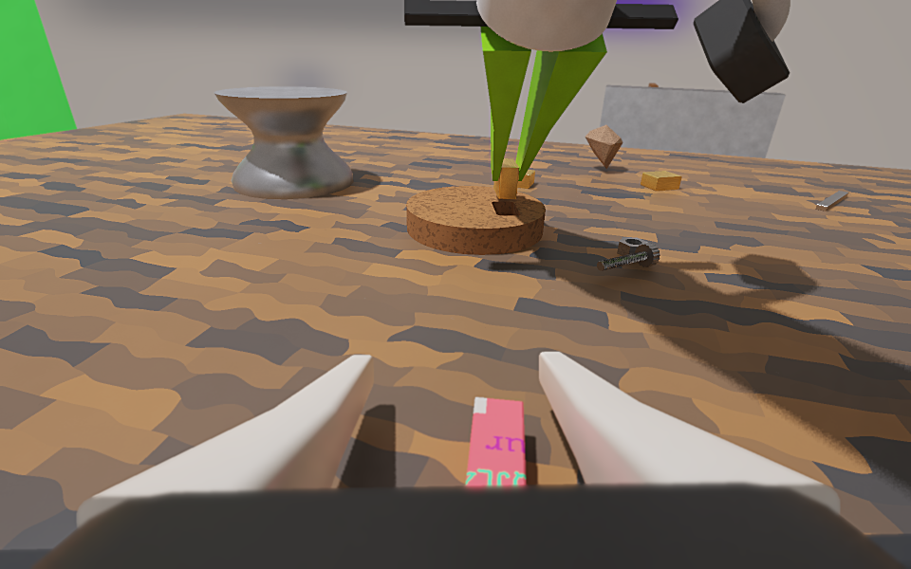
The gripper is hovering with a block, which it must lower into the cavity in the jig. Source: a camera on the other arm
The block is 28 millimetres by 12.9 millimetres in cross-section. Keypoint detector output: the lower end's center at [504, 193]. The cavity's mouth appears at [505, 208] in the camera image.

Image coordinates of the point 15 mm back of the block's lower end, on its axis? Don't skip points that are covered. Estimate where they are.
[506, 172]
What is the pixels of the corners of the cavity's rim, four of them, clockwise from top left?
[491, 201], [513, 201], [521, 215], [497, 215]
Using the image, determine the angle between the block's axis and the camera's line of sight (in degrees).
74.2
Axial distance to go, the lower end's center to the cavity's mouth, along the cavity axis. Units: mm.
6.0 mm
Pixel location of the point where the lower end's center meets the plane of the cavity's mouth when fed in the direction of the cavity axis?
[503, 201]
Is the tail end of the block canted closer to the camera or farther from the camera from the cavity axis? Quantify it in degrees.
0.0°
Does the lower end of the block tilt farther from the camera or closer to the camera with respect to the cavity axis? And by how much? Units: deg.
0.0°
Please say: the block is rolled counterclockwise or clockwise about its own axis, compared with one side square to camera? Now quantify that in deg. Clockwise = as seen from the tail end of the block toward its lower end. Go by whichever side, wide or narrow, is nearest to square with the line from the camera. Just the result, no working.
10.1° counterclockwise
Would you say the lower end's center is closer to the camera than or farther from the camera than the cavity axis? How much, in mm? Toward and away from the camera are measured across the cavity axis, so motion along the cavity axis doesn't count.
Can't tell exactly from this view: somewhere between 14.0 mm farther and 24.0 mm farther. I'd look again from closer, or from another side.
